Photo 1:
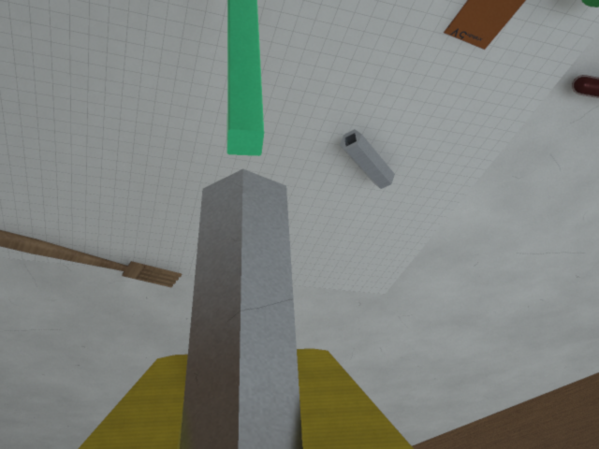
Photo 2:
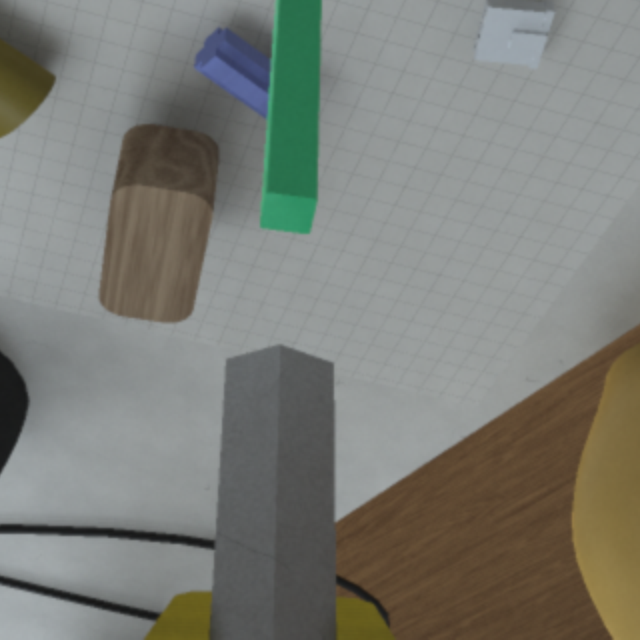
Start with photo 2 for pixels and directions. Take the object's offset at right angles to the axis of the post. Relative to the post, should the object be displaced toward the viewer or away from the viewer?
Toward the viewer
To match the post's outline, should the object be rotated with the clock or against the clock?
with
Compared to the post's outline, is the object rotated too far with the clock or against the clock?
against
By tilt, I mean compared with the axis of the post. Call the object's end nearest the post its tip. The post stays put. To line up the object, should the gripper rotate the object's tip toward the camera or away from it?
Rotate the tip 7° away from the camera.
